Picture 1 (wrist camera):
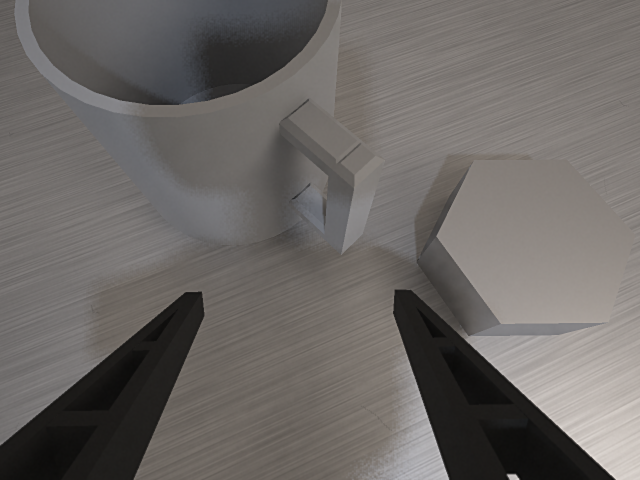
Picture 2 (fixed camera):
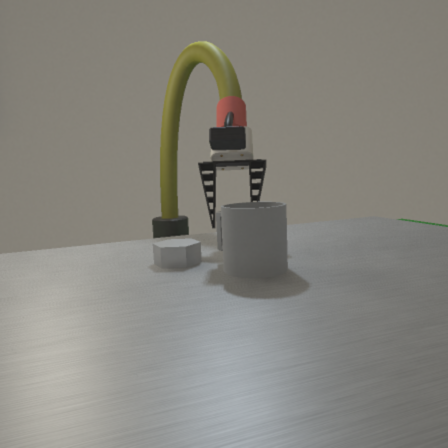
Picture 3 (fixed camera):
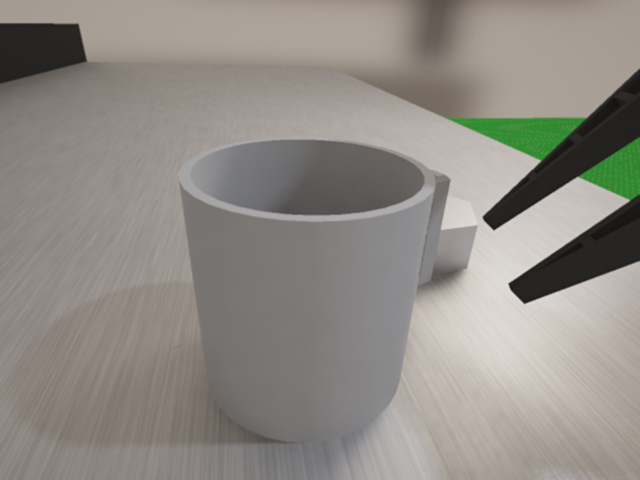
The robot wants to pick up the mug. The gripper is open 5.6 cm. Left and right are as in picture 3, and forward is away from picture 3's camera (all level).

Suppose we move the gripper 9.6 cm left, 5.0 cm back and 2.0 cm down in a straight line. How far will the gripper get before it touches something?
About 2.8 cm
